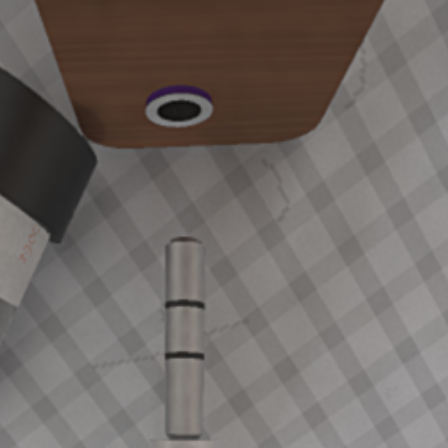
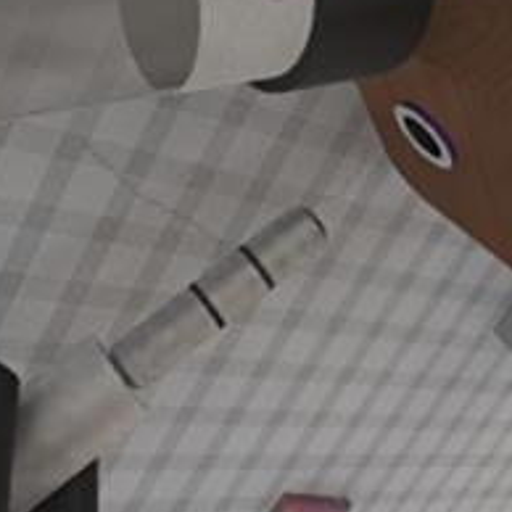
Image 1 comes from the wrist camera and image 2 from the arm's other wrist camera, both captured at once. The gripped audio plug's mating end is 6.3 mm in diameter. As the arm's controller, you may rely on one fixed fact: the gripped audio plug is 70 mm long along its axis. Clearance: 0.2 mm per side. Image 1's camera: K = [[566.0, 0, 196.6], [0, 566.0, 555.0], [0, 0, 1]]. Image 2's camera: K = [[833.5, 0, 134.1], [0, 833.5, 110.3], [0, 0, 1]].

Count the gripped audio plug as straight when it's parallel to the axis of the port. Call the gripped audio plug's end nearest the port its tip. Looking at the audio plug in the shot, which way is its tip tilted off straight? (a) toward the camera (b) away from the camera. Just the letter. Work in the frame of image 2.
b
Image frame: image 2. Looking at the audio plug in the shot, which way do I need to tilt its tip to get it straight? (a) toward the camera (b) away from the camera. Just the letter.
a
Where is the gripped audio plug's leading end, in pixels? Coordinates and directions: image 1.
(185,241)
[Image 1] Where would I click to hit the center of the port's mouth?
(179,110)
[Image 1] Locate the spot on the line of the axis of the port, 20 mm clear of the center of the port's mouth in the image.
(186,261)
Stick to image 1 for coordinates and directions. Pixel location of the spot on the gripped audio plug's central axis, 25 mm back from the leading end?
(184,408)
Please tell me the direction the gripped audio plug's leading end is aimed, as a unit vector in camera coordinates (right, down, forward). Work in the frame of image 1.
[0.01, -0.97, -0.22]
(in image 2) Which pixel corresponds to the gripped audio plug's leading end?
(315,220)
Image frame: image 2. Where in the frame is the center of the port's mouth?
(422,136)
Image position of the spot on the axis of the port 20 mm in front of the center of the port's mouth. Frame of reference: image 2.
(297,235)
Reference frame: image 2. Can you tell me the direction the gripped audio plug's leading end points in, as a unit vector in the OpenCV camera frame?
[0.80, -0.58, 0.13]
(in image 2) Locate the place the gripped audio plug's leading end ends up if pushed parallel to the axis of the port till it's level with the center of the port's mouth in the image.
(422,136)
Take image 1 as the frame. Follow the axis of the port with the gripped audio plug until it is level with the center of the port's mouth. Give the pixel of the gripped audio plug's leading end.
(179,111)
